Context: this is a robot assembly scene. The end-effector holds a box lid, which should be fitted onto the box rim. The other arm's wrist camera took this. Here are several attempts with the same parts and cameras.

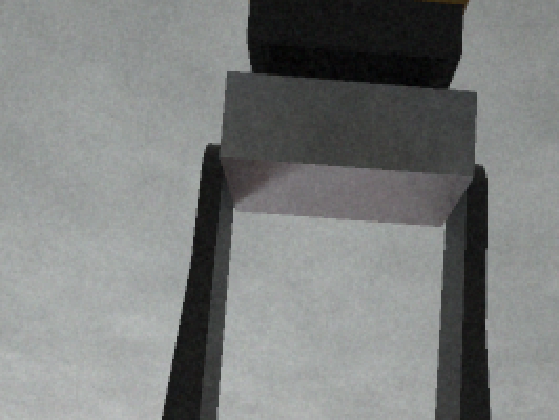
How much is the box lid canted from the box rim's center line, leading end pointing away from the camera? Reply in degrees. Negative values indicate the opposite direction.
0

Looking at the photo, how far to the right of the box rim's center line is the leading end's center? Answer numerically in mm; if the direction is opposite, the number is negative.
0

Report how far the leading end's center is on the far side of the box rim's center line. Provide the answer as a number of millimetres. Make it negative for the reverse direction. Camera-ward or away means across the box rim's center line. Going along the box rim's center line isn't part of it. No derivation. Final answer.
0

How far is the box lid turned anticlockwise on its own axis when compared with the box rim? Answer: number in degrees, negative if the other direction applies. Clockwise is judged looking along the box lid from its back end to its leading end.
0
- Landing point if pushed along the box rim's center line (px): [350, 81]
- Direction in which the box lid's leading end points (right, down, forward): [0.06, -0.99, 0.13]

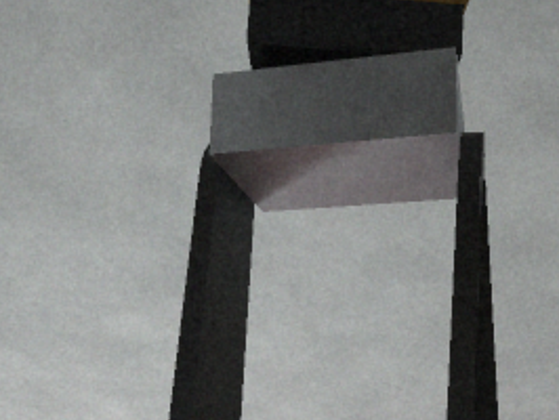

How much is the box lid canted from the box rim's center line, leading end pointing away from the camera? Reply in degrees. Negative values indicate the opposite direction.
2

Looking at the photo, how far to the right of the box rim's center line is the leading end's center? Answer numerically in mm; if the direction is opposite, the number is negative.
0

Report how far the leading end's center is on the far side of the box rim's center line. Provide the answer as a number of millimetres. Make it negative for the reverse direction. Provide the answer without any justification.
0

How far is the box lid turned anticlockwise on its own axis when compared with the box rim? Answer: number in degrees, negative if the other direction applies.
15
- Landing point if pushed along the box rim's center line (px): [348, 81]
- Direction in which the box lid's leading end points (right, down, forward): [0.01, -0.98, 0.17]

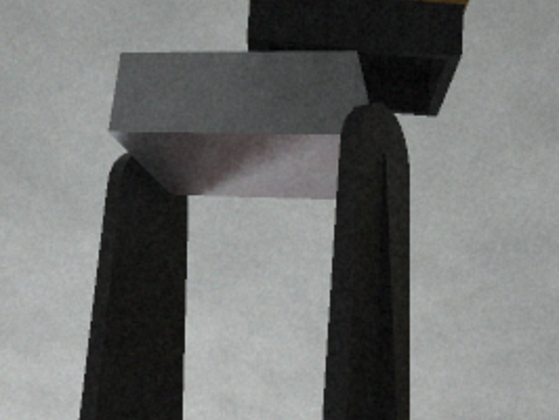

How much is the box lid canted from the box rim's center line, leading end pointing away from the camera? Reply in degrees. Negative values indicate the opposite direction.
2

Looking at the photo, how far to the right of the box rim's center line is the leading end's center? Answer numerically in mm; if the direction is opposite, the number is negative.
-17

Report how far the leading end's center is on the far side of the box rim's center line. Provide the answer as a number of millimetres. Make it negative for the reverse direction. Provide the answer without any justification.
3

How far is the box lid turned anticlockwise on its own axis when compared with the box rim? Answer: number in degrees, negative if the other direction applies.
12
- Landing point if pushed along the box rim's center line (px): [259, 79]
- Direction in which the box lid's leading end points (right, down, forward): [0.09, -0.98, 0.17]

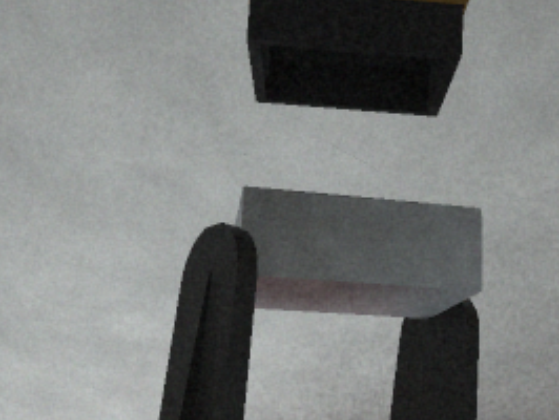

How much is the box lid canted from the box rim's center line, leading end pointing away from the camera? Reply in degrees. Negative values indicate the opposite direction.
1

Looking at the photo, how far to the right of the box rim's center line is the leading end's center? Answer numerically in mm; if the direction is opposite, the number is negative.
1

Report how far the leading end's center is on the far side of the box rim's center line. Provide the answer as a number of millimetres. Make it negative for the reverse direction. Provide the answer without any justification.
5

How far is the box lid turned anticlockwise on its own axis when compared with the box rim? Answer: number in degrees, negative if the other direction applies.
-9
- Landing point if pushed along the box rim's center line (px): [356, 94]
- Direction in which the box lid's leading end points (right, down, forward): [0.02, -0.99, 0.15]

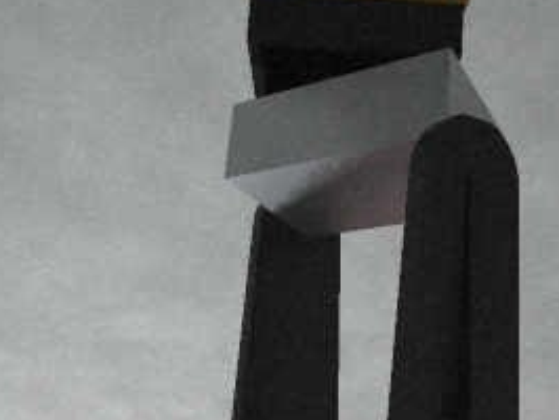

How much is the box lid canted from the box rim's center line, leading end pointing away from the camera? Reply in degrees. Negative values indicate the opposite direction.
6

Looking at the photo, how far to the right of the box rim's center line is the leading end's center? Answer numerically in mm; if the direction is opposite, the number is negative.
4

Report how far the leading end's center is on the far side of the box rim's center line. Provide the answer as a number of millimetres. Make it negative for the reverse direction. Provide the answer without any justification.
-1

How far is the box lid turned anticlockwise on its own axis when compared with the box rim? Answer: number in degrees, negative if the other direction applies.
32
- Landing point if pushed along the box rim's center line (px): [373, 80]
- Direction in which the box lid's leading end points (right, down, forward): [0.07, -0.97, 0.24]

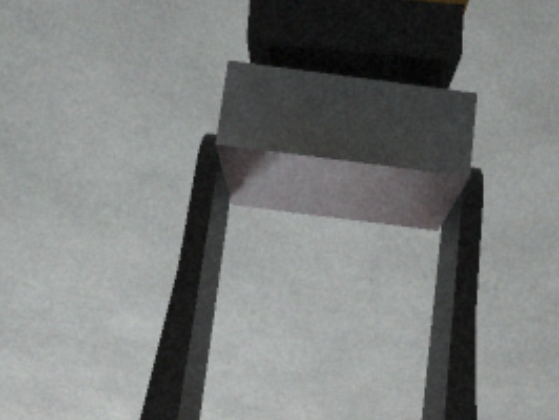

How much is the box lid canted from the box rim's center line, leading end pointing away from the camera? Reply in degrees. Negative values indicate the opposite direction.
2

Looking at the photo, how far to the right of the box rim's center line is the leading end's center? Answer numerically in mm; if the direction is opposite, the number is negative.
0

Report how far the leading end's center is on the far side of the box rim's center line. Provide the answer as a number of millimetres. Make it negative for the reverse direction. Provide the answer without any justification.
0

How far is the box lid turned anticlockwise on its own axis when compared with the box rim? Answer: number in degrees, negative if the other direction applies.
0
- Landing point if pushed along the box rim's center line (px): [350, 80]
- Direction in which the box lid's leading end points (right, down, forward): [0.11, -0.98, 0.16]

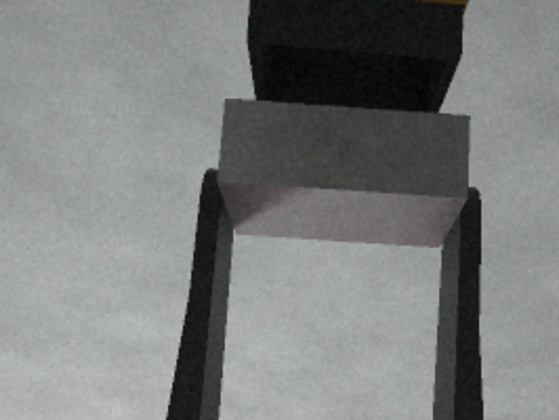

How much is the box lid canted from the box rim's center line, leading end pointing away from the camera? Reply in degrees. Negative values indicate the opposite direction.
2

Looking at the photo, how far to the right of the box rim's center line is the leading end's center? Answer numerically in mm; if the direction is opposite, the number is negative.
0

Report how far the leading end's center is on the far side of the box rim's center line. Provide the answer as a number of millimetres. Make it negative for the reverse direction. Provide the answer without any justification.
3

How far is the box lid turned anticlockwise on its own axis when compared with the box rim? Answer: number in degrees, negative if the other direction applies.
1
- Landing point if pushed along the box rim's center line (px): [348, 88]
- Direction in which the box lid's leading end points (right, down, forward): [0.06, -0.98, 0.16]

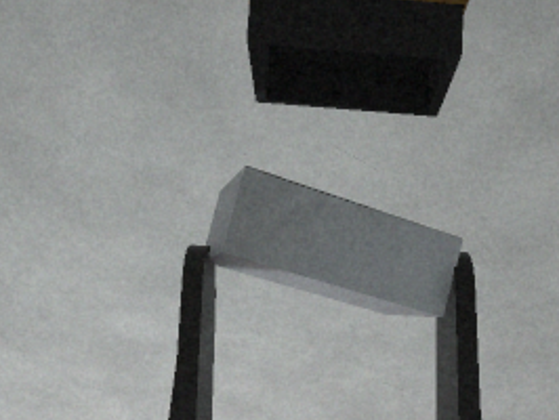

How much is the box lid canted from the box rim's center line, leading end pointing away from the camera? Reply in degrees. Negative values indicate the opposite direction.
-6

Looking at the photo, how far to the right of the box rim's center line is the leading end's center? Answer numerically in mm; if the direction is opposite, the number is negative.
-1

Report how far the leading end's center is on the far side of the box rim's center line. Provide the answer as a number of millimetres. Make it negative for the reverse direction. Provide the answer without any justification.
8

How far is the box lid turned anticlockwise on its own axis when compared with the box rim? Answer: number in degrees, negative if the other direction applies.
-16
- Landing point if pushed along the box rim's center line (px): [343, 100]
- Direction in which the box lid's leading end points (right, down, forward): [0.25, -0.97, 0.03]
